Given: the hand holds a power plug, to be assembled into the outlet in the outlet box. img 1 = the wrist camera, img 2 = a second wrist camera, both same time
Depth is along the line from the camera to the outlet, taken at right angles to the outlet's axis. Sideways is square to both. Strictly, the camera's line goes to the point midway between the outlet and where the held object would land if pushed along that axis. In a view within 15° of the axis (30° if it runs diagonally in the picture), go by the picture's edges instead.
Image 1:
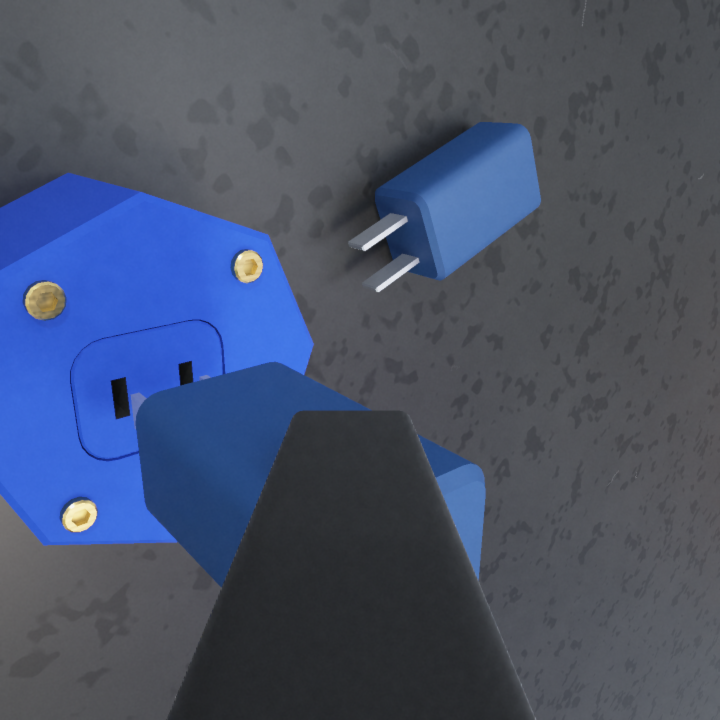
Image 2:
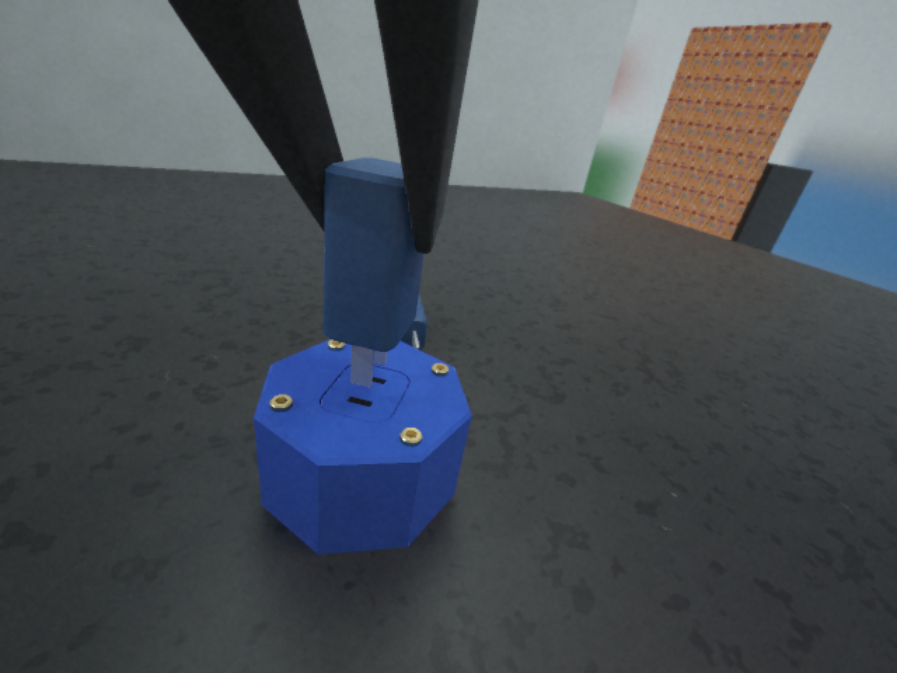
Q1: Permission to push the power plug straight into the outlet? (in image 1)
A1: Yes. It's lined up and straight, so slide it straight in.
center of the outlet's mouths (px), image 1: [154, 389]
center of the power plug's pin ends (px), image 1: [170, 400]
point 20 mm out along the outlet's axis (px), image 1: [207, 427]
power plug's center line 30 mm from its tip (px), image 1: [261, 467]
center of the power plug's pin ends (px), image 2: [368, 373]
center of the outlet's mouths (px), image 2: [367, 390]
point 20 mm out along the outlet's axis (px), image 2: [371, 336]
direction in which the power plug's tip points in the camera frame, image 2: [-0.16, 0.87, 0.47]
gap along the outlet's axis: 6 mm
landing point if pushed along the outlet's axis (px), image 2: [367, 389]
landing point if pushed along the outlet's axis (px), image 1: [155, 389]
